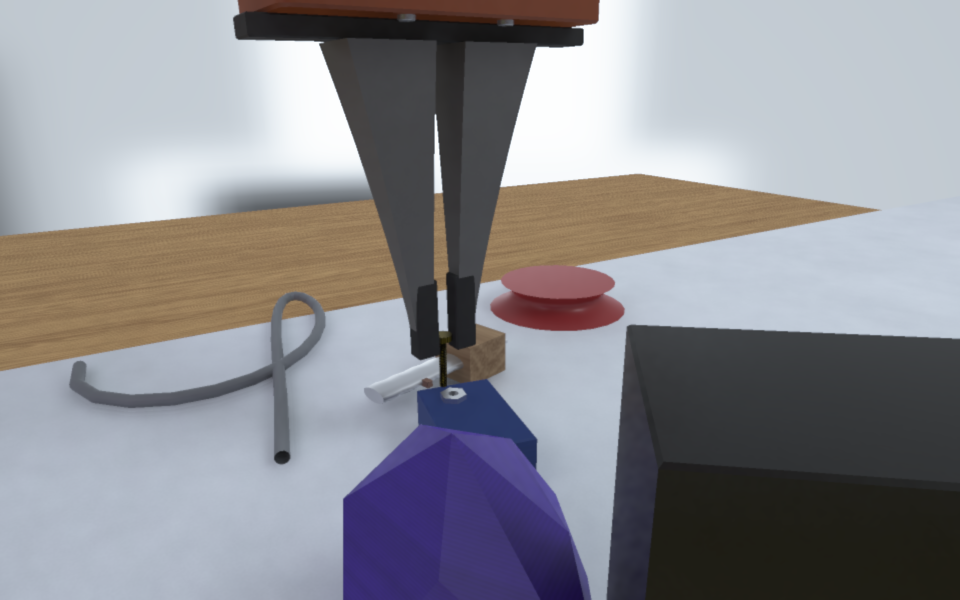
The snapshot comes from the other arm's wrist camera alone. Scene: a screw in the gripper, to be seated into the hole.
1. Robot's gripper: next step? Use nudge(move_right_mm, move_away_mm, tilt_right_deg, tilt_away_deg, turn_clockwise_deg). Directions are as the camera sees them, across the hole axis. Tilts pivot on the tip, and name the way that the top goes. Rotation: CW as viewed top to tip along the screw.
nudge(3.6, -6.0, -1, 0, 0)
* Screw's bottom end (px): (443, 385)
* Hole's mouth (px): (453, 393)
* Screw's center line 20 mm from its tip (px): (442, 336)
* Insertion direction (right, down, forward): [0.01, 0.94, 0.33]
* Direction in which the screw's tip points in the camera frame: [0.00, 0.95, 0.32]
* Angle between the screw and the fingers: 1°
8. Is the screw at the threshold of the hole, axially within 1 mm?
Yes
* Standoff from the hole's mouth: 0.2 mm
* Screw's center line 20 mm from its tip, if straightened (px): (441, 337)
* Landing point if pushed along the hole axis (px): (443, 386)
